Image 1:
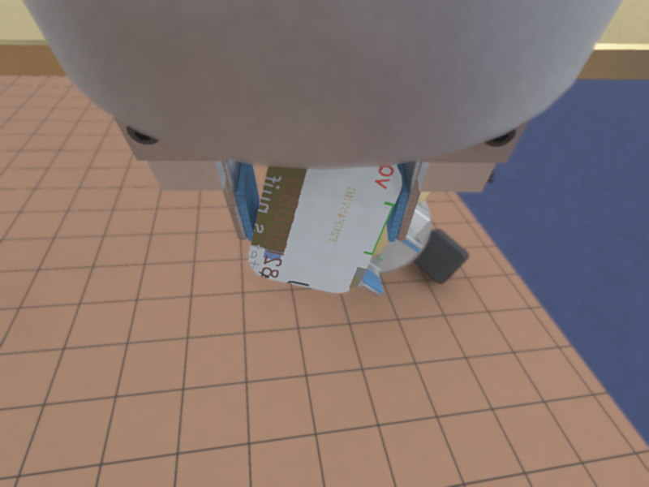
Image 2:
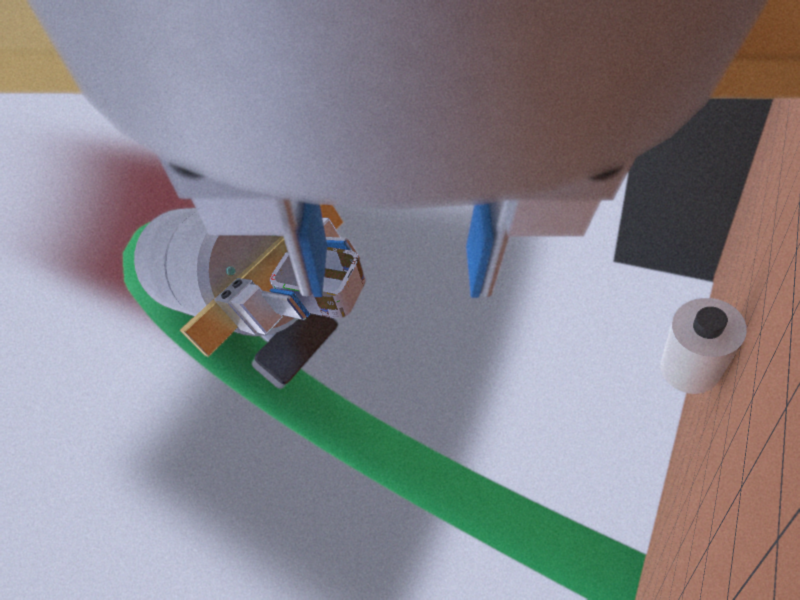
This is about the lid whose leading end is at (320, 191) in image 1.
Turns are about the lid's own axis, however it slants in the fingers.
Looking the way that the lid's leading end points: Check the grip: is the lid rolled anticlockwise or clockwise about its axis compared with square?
clockwise

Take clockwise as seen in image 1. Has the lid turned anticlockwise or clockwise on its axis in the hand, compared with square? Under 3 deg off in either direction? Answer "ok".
clockwise

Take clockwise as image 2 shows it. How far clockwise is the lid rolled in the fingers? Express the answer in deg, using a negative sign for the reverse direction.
-15

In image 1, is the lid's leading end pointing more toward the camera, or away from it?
away
